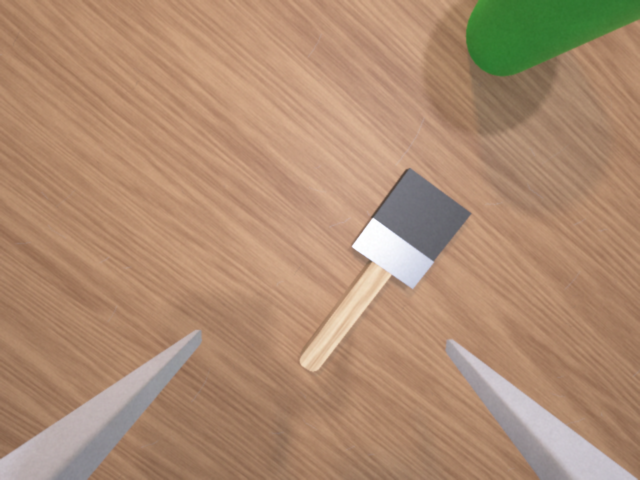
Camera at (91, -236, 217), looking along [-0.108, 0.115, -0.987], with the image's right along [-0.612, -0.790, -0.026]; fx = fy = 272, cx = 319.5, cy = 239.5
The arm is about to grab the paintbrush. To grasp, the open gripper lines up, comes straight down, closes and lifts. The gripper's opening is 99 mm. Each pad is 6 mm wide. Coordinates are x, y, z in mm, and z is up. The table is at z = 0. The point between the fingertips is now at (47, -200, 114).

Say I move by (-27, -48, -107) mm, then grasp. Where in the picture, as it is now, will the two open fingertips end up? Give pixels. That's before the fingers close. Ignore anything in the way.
(330, 258) and (457, 262)

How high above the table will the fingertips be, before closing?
7 mm

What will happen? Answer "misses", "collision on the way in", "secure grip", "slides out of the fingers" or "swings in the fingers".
secure grip
